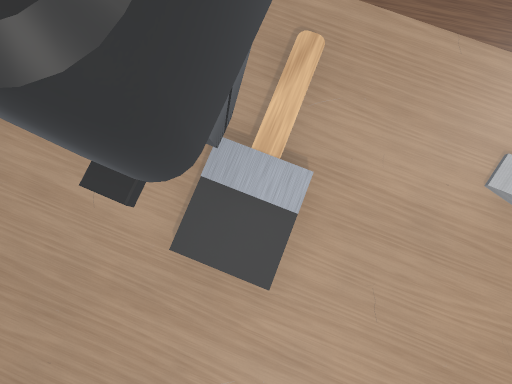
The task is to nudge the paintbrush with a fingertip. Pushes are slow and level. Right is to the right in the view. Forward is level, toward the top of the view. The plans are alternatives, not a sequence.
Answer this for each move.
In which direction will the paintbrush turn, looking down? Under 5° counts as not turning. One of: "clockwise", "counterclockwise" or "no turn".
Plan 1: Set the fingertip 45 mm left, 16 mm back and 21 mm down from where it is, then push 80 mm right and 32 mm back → counterclockwise
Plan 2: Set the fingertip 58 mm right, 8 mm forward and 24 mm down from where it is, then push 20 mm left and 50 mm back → clockwise
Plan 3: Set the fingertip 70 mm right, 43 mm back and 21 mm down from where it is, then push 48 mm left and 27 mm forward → no turn
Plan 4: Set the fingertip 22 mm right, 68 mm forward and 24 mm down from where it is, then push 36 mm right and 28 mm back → clockwise
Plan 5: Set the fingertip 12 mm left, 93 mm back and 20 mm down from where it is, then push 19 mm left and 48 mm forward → clockwise
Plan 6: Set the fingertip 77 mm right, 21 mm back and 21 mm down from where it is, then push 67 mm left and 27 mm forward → counterclockwise
